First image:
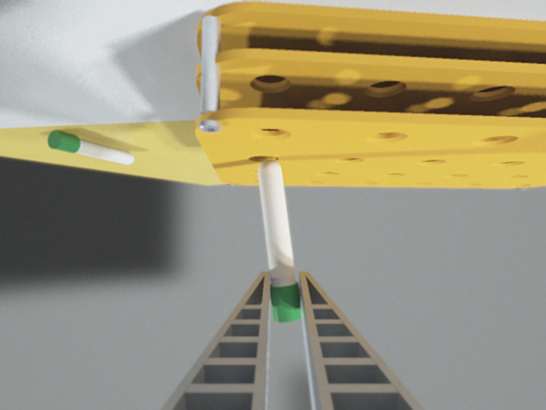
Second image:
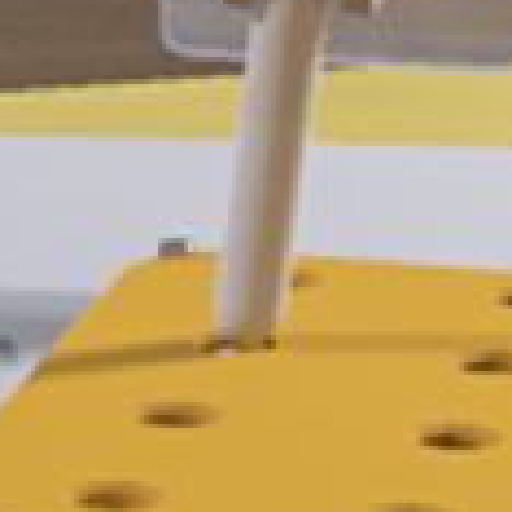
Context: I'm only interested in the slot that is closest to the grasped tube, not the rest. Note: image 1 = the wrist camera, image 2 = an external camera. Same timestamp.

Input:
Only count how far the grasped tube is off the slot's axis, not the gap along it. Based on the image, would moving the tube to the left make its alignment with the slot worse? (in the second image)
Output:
No
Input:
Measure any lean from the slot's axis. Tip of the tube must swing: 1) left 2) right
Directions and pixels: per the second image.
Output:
2
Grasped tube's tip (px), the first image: [268, 159]
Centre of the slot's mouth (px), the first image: [263, 159]
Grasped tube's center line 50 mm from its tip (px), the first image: [283, 284]
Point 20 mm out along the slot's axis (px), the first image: [263, 208]
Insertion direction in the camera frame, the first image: [0.00, -1.00, 0.07]
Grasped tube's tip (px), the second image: [245, 340]
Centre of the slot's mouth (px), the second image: [230, 342]
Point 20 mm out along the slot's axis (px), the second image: [231, 195]
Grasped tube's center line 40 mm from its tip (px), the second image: [286, 47]
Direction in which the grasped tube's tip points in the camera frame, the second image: [-0.19, 0.92, 0.35]
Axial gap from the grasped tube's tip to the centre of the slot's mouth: 0.3 mm
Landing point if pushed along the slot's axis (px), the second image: [245, 342]
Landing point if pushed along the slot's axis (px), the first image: [268, 159]
